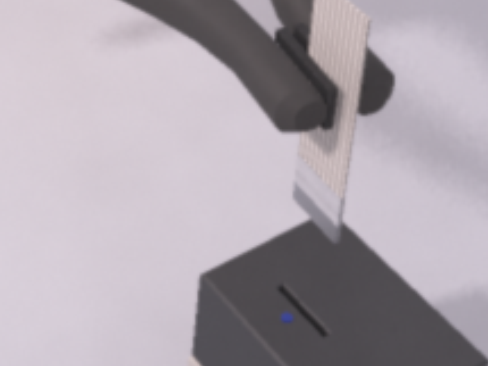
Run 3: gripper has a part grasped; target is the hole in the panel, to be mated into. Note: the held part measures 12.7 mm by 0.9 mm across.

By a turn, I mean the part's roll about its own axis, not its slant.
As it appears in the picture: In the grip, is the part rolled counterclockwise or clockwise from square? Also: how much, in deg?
counterclockwise, 5.9 deg
